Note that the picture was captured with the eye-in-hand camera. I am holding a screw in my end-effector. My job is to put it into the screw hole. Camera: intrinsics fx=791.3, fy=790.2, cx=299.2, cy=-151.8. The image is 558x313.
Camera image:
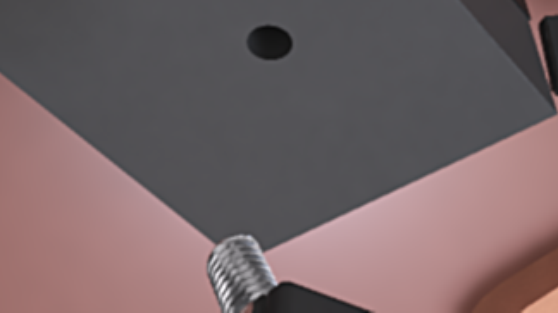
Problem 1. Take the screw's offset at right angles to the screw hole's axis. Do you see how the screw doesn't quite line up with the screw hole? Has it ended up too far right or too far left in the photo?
It's ended up too far left.
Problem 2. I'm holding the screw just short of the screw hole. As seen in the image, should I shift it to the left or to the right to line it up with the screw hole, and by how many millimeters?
To the right, 2 mm
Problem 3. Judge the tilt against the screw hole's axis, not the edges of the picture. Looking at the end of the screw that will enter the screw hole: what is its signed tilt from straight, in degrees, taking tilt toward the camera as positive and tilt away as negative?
-17°
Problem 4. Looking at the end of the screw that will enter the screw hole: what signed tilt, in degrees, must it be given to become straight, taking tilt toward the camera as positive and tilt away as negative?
17°
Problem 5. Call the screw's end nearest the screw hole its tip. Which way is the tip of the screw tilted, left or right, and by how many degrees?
Left, 22 degrees
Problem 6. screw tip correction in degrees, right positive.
22
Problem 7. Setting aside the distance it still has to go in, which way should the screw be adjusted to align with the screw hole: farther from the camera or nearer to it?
Nearer
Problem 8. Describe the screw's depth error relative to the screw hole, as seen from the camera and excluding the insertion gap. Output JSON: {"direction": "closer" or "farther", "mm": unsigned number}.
{"direction": "farther", "mm": 3}
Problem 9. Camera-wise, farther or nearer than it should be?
Farther
